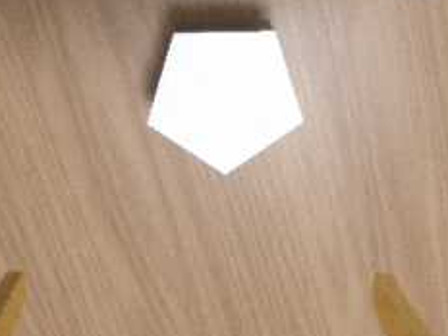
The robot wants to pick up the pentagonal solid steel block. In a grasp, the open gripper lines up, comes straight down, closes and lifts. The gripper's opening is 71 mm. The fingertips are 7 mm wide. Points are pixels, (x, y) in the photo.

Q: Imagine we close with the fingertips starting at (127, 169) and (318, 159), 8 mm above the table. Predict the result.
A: It slips out as the fingers close.
